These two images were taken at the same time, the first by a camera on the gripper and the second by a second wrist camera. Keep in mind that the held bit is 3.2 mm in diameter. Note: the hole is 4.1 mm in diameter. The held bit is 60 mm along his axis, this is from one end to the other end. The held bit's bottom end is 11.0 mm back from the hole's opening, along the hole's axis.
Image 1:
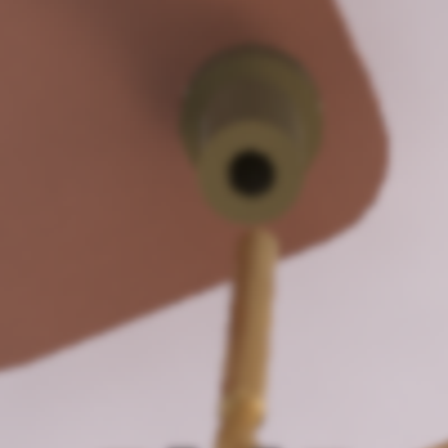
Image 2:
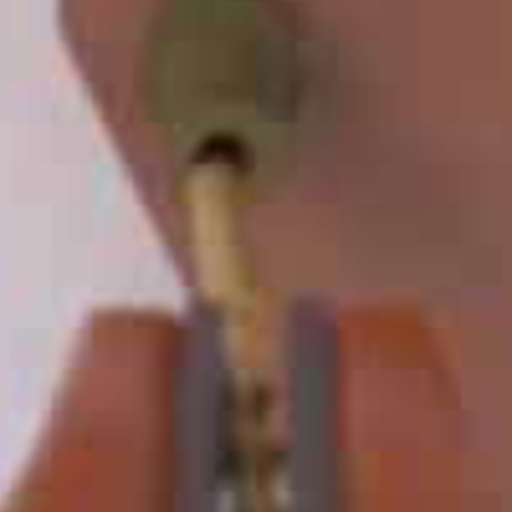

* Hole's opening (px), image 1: [250, 173]
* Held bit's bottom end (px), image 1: [257, 246]
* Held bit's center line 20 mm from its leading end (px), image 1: [245, 366]
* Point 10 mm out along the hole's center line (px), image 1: [250, 206]
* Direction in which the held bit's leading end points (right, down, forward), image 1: [0.05, -0.33, 0.94]
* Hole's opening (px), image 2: [224, 161]
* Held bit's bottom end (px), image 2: [216, 184]
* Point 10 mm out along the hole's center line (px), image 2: [224, 219]
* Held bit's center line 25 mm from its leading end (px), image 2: [233, 305]
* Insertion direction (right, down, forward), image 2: [-0.01, -0.40, 0.92]
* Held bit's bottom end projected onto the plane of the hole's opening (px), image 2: [216, 121]
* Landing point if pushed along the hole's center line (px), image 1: [257, 208]
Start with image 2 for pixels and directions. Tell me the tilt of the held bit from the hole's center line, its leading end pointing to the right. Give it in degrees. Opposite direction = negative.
-2
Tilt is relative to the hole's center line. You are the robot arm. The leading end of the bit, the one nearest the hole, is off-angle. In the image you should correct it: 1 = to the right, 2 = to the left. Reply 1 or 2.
1
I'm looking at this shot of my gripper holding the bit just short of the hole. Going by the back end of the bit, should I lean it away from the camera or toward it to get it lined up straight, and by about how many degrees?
Away from the camera, 8°
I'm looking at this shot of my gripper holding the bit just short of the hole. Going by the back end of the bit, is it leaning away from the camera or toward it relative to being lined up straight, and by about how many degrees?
Toward the camera, 8°
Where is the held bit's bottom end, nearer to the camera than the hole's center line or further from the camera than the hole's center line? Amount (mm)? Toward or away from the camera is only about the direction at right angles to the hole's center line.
3 mm nearer
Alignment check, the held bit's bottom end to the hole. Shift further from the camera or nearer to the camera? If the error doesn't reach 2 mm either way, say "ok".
Further
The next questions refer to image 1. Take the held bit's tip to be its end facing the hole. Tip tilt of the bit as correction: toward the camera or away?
As correction, the tip should be tilted 8° away from the camera.
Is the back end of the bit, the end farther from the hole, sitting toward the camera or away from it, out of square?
Away from it
